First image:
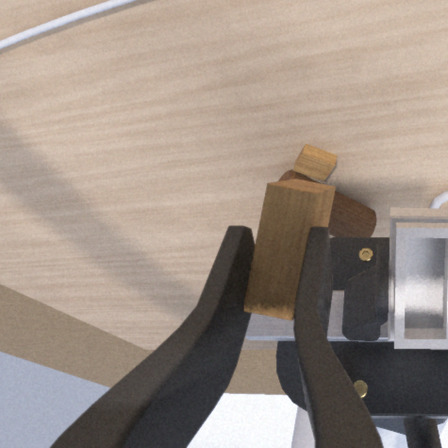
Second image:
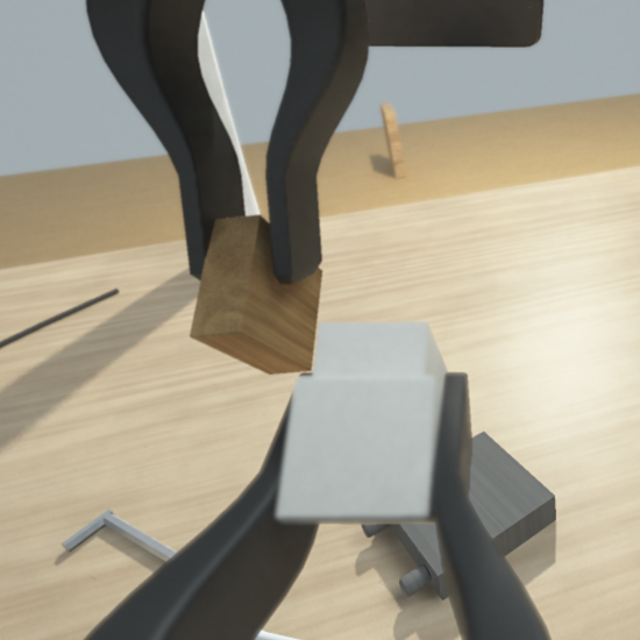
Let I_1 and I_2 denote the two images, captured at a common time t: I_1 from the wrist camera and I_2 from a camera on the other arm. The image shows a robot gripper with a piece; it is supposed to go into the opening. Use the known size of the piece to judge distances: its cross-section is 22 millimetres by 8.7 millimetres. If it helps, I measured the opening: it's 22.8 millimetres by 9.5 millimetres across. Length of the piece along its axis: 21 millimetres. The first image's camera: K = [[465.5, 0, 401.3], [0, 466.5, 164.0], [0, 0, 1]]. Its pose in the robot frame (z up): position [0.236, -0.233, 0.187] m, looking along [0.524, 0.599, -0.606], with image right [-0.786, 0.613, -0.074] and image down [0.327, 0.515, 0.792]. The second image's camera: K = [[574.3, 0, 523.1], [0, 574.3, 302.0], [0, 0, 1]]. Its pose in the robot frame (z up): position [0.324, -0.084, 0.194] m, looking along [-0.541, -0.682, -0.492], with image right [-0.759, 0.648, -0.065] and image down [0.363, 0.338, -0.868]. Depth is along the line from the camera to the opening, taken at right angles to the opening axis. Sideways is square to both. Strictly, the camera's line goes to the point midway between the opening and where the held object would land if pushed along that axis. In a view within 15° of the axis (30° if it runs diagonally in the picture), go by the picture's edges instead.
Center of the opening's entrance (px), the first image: (426, 288)
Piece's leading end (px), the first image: (306, 233)
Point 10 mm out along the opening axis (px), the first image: (429, 303)
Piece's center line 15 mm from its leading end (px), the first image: (288, 245)
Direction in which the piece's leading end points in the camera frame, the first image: [0.01, 0.00, 1.00]
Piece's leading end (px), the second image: (256, 356)
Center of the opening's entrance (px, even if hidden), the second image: (393, 352)
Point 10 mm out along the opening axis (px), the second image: (398, 290)
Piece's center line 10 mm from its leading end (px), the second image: (264, 302)
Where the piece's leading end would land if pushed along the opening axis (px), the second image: (253, 373)
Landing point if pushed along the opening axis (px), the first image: (308, 230)
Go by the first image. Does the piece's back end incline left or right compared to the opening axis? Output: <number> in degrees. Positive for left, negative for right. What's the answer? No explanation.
1
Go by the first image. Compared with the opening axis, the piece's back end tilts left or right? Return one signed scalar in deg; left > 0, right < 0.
1
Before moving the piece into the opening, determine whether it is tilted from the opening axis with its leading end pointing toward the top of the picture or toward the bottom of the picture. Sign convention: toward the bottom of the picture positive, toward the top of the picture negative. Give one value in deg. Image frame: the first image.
2
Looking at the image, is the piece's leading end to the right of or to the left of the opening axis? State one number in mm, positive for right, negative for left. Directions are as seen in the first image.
-26
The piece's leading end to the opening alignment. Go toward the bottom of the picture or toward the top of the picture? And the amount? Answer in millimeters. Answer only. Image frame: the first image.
13 mm down
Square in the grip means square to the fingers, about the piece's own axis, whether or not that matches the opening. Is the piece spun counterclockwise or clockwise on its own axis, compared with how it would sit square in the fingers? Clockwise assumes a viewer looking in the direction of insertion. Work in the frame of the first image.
Clockwise
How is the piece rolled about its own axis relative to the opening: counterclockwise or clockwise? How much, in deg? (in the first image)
10° clockwise
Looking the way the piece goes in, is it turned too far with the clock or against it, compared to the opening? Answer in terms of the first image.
With it
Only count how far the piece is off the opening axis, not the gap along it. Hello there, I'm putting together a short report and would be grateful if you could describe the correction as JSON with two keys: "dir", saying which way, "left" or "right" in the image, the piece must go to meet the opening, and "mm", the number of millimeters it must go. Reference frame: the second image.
{"dir": "right", "mm": 21}
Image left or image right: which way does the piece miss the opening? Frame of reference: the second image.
Image left
